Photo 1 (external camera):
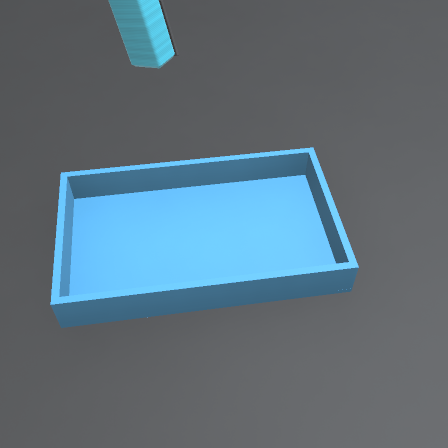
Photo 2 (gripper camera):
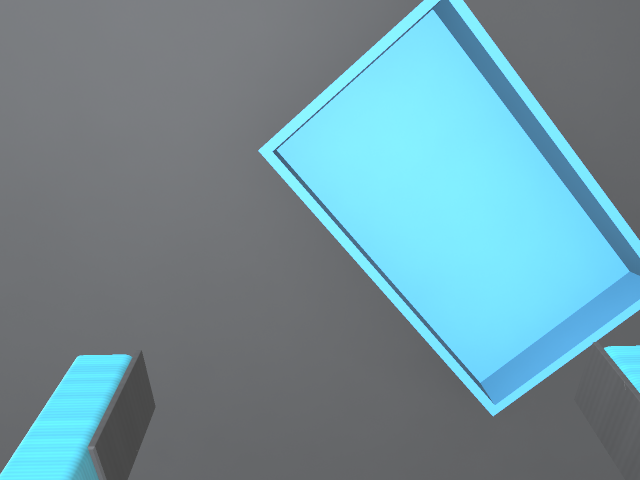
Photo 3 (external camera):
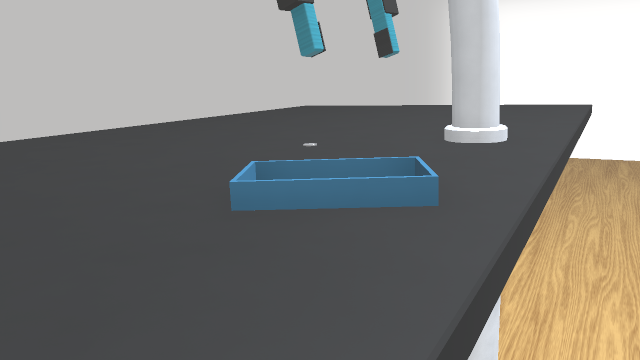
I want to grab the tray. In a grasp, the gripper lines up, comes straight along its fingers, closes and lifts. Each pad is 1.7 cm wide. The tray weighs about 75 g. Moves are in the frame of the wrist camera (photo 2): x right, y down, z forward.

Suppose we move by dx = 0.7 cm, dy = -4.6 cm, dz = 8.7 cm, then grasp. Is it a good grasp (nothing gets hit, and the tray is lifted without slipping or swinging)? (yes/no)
no

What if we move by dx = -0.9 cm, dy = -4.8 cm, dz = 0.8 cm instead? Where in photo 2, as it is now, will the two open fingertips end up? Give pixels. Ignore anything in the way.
(125, 171) and (527, 165)

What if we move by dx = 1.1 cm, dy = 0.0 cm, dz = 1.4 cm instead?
(214, 362) and (597, 356)

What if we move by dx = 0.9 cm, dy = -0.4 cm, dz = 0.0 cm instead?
(189, 360) and (622, 353)

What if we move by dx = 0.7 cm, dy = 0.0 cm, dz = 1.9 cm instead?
(201, 357) and (567, 351)

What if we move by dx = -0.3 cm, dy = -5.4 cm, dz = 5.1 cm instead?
(195, 171) and (487, 166)

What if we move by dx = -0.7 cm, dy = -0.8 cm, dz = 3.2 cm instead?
(164, 319) and (496, 313)

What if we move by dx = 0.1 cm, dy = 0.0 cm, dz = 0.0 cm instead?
(152, 378) and (585, 371)
